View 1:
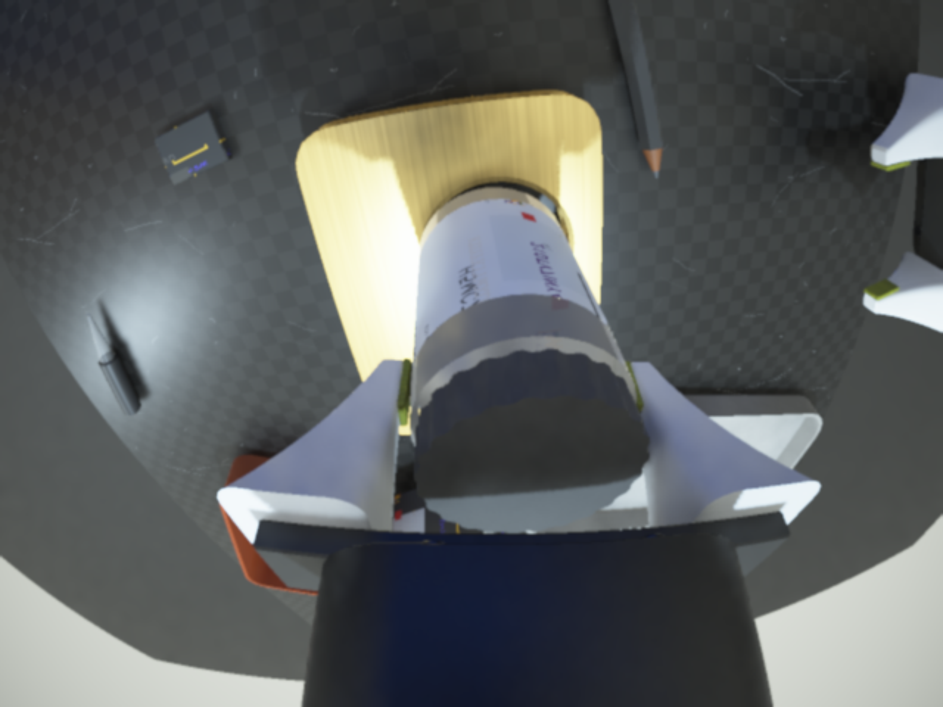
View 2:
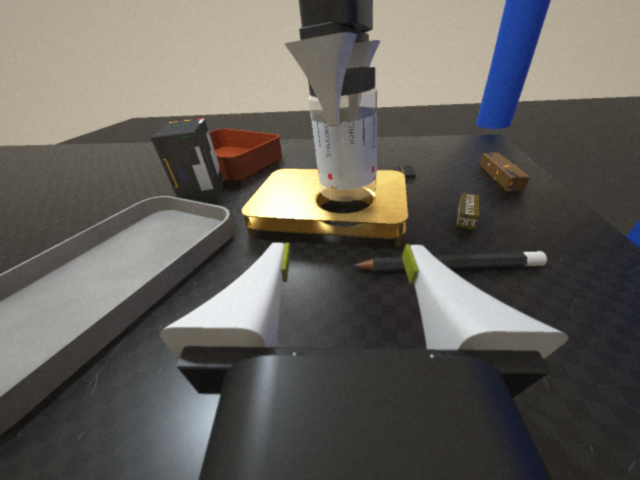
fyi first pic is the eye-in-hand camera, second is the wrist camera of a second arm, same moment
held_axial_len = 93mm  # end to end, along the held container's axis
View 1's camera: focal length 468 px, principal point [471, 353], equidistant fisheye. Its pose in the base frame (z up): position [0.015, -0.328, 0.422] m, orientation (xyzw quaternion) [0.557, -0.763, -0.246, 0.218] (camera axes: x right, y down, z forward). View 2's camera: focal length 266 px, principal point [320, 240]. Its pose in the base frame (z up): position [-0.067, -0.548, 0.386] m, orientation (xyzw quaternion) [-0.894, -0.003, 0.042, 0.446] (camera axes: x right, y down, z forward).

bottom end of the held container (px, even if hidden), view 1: [492, 253]
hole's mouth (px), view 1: [498, 251]
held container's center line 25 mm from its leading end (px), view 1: [500, 292]
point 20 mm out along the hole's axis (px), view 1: [505, 277]
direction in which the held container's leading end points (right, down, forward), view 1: [-0.06, -0.65, 0.75]
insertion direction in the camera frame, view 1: [-0.06, -0.62, 0.78]
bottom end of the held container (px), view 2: [348, 189]
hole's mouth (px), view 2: [344, 197]
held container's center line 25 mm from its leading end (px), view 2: [346, 162]
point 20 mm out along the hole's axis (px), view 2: [344, 177]
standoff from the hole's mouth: 7.5 mm
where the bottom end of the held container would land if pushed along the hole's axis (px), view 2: [348, 196]
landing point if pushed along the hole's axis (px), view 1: [490, 244]
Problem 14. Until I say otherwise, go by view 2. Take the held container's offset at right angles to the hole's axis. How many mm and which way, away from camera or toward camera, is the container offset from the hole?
2.4 mm away from the camera.
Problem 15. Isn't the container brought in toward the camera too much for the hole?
No
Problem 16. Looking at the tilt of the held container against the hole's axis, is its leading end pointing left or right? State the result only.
right
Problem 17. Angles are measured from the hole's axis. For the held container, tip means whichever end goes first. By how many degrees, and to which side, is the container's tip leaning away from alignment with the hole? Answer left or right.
2.6 degrees, right
